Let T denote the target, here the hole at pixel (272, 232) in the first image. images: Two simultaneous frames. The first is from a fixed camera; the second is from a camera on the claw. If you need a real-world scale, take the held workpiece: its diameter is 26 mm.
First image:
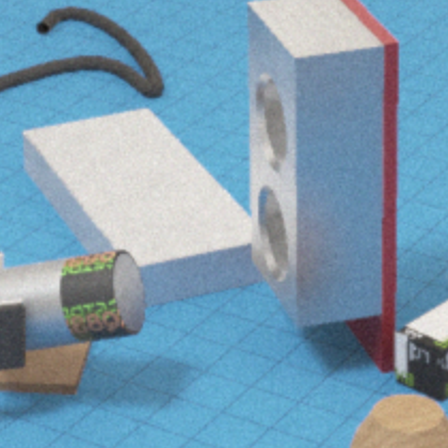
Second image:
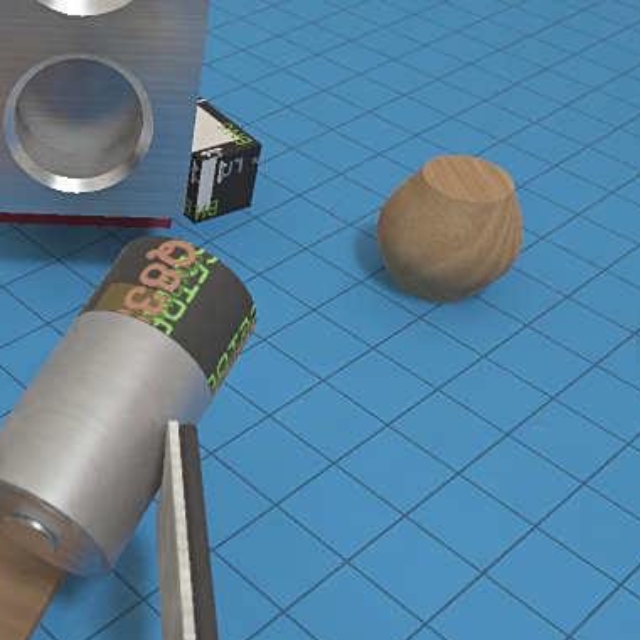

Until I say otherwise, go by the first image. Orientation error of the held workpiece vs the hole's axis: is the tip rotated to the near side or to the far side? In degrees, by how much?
near side, 33.3°
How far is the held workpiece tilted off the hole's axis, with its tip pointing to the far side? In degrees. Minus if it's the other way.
-33.3
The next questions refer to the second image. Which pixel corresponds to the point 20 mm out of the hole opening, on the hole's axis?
(76, 179)
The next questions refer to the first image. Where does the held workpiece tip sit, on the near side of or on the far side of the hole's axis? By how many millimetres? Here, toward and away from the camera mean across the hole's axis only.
near side, 16.1 mm
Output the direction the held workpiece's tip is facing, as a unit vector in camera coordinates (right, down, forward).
[0.91, -0.18, -0.36]
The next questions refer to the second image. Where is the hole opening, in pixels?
(78, 126)
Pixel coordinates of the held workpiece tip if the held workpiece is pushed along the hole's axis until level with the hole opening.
(172, 138)
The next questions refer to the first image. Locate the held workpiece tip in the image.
(129, 292)
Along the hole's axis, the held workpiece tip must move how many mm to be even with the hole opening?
51.1 mm
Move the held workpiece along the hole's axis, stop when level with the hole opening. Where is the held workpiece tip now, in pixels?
(292, 266)
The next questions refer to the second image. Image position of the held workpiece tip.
(187, 291)
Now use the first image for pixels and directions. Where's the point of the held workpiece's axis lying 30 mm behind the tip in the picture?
(38, 306)
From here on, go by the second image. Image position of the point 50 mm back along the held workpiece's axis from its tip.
(34, 529)
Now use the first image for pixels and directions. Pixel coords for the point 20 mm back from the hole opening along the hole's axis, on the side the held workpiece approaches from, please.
(210, 242)
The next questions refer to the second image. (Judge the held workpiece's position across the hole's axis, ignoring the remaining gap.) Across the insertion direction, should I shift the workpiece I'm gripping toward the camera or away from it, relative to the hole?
I should shift it toward the camera.
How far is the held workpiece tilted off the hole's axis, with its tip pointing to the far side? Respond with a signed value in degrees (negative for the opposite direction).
-15.1
